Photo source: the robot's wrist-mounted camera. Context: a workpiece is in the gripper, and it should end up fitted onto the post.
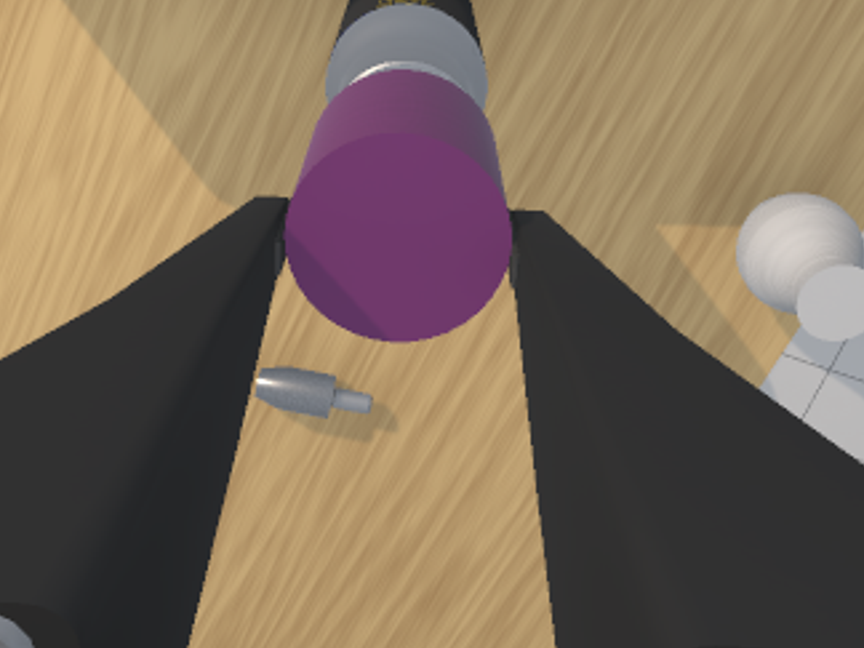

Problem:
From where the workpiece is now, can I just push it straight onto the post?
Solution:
Yes. It's lined up and straight, so slide it straight on.
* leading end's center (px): (403, 160)
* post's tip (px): (404, 132)
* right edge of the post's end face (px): (474, 135)
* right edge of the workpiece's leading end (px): (496, 164)
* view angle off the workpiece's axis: 19 degrees
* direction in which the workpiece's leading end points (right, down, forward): [0.04, -0.33, 0.94]
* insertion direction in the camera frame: [0.03, -0.33, 0.94]
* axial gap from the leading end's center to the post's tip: 14 mm
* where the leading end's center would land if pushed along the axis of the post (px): (404, 131)
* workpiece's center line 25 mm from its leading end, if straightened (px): (400, 226)
